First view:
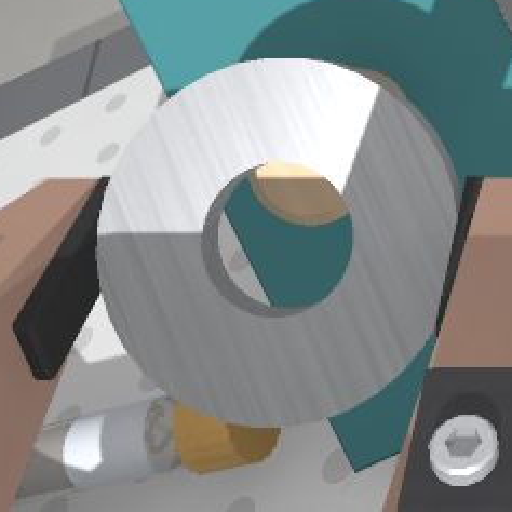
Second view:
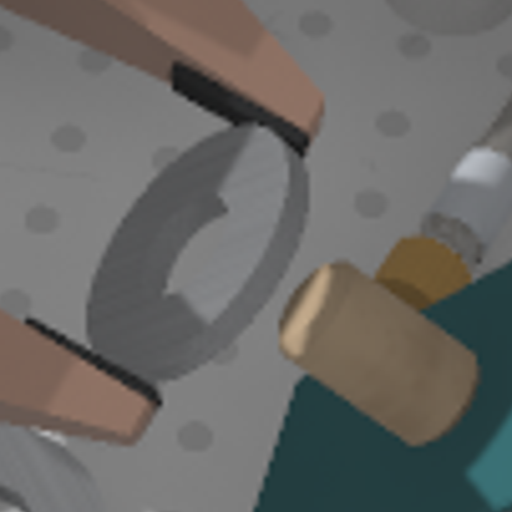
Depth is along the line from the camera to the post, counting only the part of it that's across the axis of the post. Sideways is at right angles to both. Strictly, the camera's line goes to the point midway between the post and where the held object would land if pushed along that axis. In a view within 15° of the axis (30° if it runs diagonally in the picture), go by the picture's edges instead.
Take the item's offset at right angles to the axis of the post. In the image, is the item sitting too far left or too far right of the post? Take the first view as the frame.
Right

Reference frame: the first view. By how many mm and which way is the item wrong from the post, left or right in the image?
3.1 mm right

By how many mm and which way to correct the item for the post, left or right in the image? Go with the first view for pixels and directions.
3.1 mm left

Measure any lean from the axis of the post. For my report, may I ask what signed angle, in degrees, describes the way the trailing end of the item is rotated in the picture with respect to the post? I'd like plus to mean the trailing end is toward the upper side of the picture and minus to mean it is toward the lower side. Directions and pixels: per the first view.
+10°

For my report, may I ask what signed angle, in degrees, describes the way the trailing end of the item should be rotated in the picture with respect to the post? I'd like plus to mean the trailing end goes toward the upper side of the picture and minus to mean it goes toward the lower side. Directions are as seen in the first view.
-10°

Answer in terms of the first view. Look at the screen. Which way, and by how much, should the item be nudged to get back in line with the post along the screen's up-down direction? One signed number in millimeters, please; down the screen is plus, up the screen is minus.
-4.0 mm

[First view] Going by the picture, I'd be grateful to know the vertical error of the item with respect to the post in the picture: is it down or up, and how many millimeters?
Down, 4.0 mm
